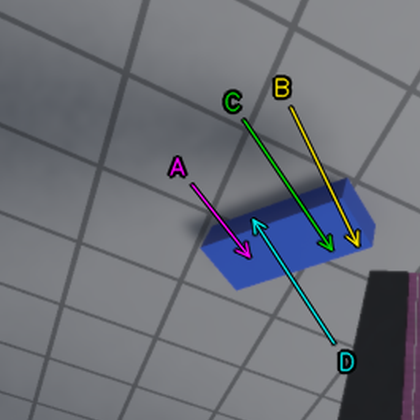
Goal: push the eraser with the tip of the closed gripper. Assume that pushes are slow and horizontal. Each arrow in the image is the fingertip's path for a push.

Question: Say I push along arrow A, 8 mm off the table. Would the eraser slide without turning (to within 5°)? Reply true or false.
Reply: false
